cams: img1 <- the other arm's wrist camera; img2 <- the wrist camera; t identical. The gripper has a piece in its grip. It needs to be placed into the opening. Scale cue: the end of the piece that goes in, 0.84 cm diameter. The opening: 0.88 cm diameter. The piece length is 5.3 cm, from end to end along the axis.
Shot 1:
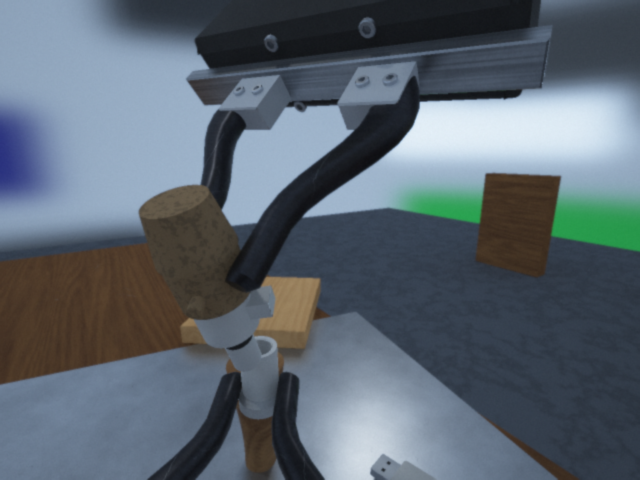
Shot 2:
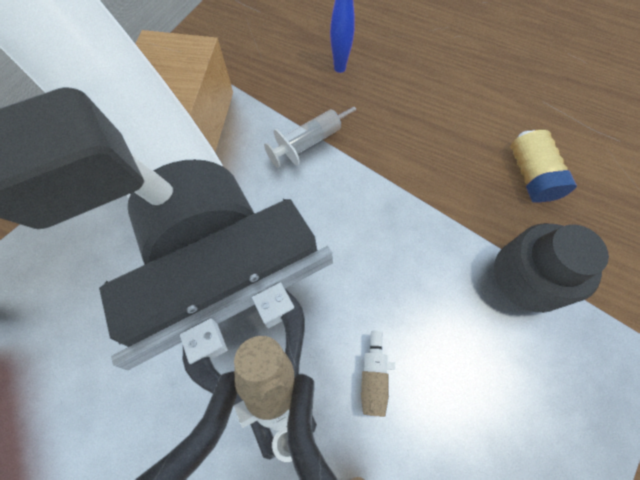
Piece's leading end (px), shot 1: [248, 359]
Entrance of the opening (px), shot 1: [258, 346]
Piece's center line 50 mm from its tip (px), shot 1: [181, 214]
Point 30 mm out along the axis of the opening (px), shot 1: [251, 260]
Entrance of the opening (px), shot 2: [287, 444]
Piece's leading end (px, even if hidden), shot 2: [278, 419]
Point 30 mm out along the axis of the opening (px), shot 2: [276, 451]
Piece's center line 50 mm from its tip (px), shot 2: [260, 362]
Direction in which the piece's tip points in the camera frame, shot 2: [0.02, 0.71, 0.71]
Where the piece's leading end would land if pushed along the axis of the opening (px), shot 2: [279, 419]
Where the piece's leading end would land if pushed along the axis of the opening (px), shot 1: [248, 366]
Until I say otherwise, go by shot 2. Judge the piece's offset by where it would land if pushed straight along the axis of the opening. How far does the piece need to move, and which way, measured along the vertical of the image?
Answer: 8.9 mm toward the bottom
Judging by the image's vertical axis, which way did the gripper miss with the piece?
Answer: Up
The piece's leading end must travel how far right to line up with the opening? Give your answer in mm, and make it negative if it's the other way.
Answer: 3.8
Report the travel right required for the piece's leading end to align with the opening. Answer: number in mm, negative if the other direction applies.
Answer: 3.8
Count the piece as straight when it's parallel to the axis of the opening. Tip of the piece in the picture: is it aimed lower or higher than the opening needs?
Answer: lower
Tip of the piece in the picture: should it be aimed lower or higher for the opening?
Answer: higher
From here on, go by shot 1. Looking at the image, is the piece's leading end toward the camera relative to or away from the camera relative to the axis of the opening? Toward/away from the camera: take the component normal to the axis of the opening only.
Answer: Toward
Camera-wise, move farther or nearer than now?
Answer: Farther
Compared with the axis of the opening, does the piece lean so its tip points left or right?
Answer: Right
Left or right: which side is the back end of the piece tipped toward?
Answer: Left
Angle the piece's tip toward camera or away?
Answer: toward
